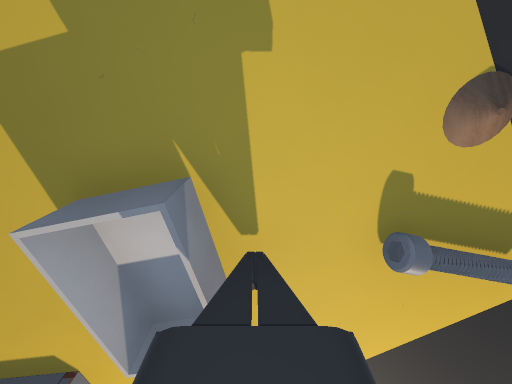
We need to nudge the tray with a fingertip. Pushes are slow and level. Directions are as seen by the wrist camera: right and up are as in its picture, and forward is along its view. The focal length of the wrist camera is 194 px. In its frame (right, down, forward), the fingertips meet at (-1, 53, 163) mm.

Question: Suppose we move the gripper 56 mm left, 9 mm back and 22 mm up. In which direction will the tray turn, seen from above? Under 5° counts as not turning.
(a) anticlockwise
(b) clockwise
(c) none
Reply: a

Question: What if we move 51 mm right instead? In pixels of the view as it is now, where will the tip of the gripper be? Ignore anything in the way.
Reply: (315, 254)

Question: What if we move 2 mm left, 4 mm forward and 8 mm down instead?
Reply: (252, 263)
